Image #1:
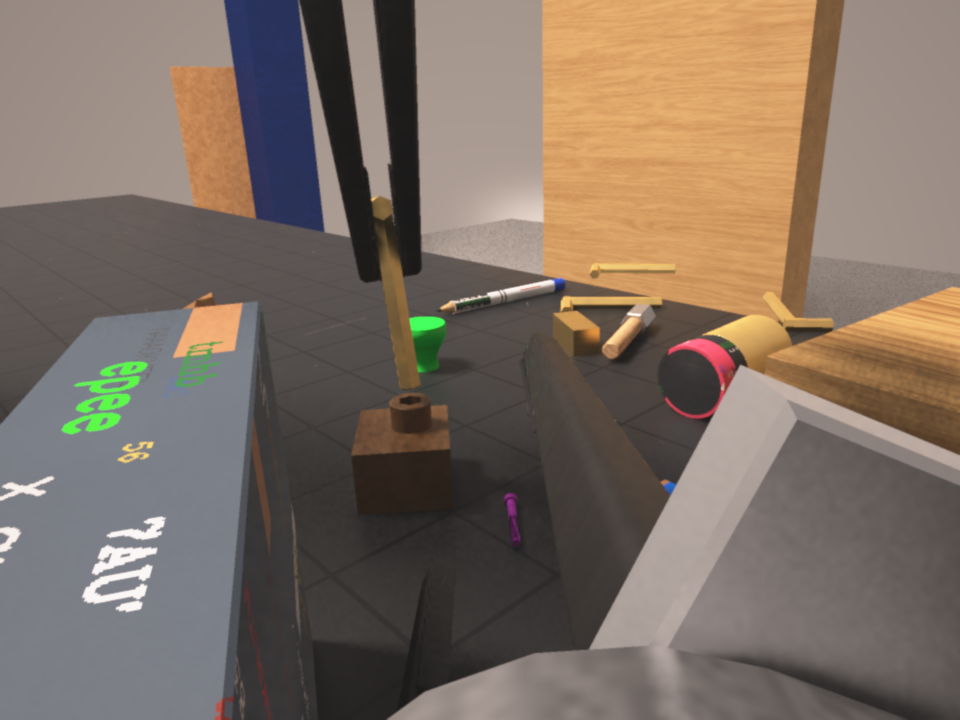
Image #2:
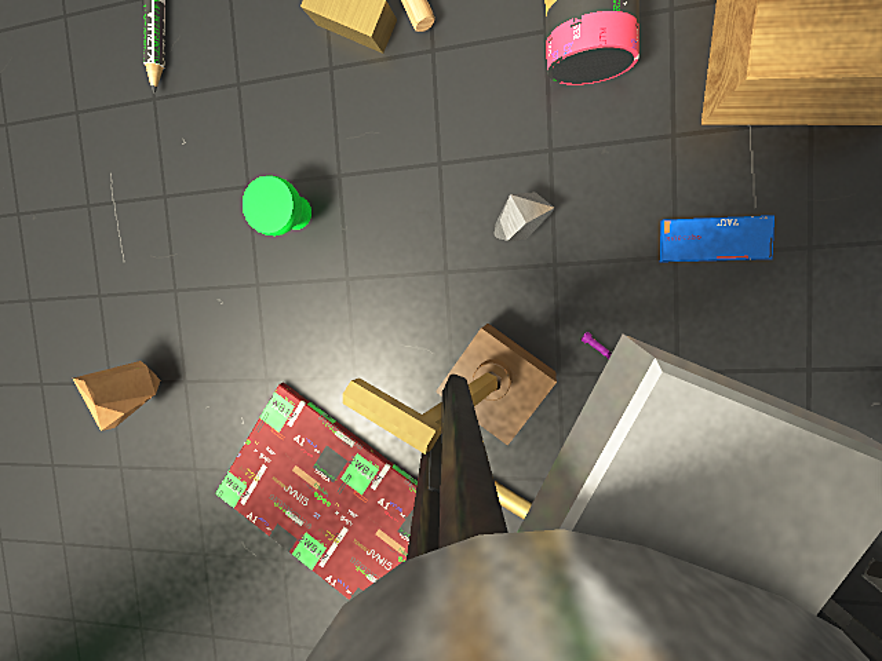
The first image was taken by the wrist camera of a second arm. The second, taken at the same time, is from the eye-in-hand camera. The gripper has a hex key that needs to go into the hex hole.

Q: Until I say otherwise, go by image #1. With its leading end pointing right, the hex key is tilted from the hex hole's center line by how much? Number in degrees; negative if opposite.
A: 5
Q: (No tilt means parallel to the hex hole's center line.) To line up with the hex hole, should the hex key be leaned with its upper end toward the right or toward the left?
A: Its upper end should be leaned toward the right.
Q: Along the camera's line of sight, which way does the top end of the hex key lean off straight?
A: Away from the camera
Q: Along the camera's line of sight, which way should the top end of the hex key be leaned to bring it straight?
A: Toward the camera
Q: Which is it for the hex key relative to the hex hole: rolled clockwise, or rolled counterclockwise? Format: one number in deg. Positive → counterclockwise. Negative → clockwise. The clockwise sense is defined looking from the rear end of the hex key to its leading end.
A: 11
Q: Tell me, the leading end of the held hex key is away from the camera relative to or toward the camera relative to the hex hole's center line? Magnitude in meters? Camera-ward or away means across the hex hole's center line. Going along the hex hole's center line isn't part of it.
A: away, 0.0008 m
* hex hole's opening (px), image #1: (409, 400)
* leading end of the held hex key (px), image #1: (410, 387)
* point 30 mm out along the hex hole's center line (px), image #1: (403, 320)
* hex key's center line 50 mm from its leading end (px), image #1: (386, 247)
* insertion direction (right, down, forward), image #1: [0.04, 0.94, 0.35]
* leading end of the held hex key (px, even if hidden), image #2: (488, 382)
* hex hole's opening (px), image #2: (491, 382)
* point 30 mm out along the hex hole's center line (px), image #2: (480, 401)
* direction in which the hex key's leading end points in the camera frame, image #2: [0.37, -0.10, 0.93]
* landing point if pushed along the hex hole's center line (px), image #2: (490, 379)
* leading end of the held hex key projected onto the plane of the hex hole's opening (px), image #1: (411, 399)
